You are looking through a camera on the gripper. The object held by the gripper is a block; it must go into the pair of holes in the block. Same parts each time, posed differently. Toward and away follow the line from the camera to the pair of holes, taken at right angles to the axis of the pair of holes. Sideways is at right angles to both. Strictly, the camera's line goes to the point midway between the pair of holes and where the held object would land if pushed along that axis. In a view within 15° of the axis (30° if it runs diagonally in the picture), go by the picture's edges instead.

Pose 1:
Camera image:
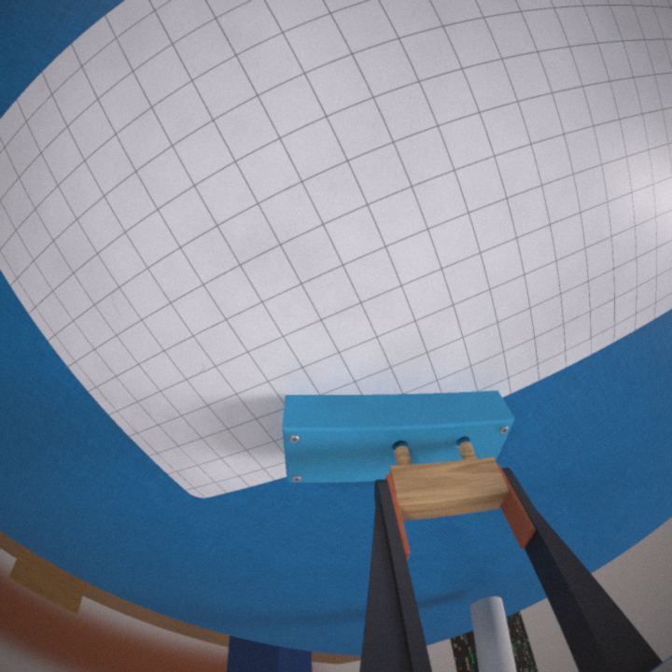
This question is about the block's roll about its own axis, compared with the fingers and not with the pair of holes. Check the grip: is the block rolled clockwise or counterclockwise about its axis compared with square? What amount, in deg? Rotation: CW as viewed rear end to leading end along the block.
0°
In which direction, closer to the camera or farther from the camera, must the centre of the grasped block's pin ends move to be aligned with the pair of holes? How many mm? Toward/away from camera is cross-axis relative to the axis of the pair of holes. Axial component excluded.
0 mm
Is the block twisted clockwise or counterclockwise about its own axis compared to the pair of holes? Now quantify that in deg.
0°
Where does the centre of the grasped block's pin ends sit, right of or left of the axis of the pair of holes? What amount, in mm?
0 mm
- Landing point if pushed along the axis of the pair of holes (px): [432, 444]

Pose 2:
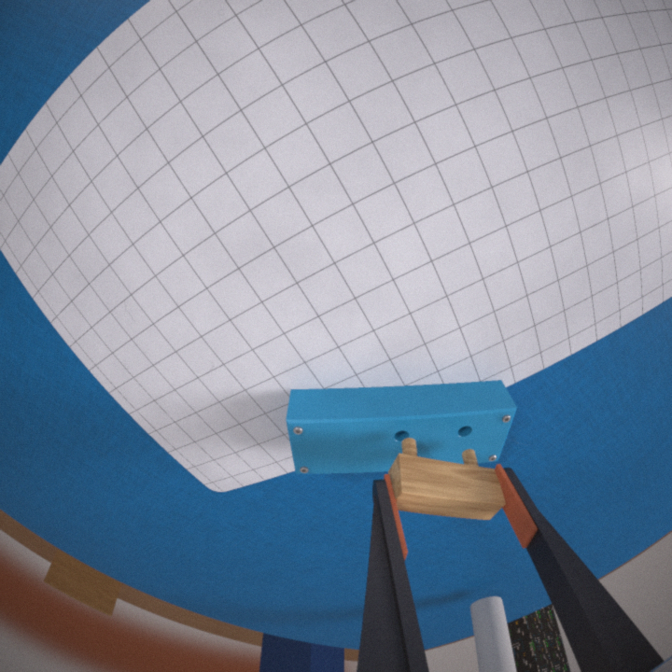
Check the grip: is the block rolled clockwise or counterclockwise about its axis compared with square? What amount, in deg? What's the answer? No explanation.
Clockwise, 12°
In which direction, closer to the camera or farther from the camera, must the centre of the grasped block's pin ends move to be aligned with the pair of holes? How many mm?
Closer, 2 mm
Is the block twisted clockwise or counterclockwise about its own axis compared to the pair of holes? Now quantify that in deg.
Clockwise, 17°
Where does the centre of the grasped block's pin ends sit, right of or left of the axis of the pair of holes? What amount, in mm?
Right, 1 mm
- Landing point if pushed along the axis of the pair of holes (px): [436, 436]
